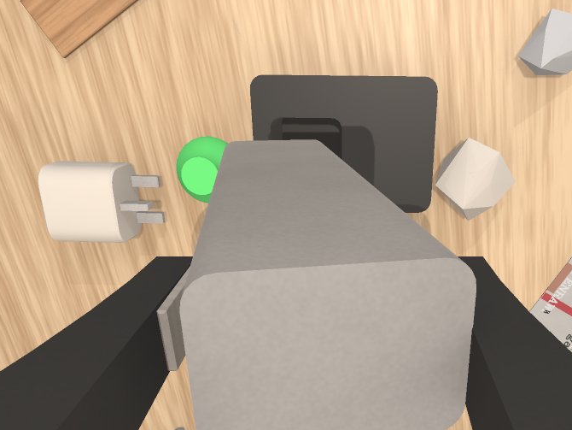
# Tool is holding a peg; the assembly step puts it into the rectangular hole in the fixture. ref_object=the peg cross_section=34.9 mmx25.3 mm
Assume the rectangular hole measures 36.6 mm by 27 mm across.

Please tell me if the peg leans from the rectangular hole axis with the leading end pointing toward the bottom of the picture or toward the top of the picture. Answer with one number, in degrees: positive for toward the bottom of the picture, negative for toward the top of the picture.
0

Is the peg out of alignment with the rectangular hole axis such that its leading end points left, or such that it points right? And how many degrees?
13° left

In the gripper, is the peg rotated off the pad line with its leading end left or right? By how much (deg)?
12° left
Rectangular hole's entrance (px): [306, 145]
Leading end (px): [277, 177]
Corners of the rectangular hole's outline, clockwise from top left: [269, 117], [341, 118], [341, 172], [272, 171]
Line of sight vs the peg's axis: 10°
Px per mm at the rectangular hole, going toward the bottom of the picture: 2.0
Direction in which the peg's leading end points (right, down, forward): [-0.20, -0.37, 0.91]

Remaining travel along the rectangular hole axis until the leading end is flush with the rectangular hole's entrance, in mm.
Can't tell exactly from nearly end-on: about 80 to 109 mm. A look from the side would help.
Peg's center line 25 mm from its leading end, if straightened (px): [263, 191]
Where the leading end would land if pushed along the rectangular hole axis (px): [306, 146]
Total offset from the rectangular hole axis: 0.4 mm
